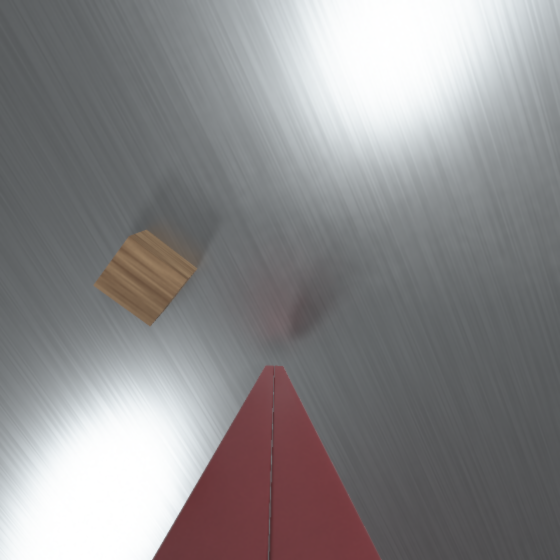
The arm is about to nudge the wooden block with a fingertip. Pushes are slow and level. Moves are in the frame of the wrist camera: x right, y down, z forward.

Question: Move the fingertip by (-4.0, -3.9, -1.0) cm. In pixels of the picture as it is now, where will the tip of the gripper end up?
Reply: (151, 266)

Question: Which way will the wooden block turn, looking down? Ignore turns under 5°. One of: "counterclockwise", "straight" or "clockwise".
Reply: counterclockwise
